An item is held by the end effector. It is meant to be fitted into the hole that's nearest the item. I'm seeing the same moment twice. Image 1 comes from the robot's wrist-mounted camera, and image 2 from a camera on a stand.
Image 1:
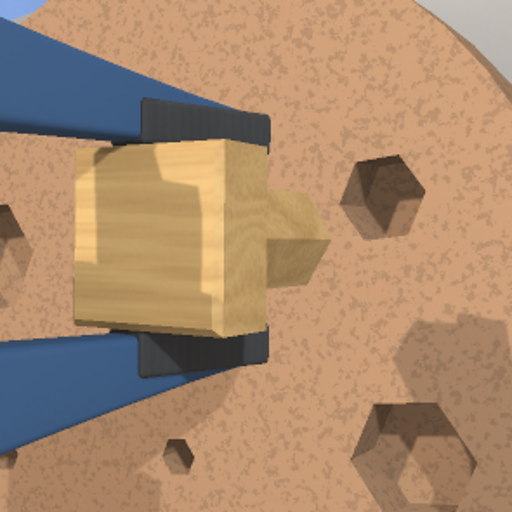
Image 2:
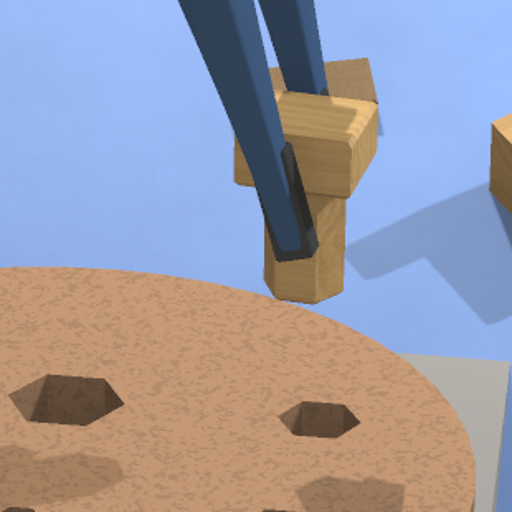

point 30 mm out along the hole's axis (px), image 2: [322, 294]
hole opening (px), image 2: [319, 419]
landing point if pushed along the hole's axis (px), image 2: [299, 435]
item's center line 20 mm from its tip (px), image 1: [220, 238]
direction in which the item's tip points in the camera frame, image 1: [0.54, 0.02, 0.84]
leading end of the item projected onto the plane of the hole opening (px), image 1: [370, 239]
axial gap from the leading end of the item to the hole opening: 34.7 mm
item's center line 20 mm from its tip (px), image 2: [305, 200]
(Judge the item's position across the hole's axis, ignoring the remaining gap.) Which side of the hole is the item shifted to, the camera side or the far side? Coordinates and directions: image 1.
The far side, 1.8 mm.
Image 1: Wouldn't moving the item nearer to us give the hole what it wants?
Yes
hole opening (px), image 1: [381, 198]
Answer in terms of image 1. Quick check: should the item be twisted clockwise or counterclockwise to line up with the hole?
counterclockwise
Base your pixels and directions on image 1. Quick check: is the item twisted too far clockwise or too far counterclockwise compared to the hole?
clockwise
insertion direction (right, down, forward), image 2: [-0.06, 0.87, 0.50]
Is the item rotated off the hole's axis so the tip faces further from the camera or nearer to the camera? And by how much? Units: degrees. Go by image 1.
0°
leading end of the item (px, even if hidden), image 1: [286, 238]
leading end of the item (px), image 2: [303, 289]
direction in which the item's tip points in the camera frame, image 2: [-0.06, 0.87, 0.50]
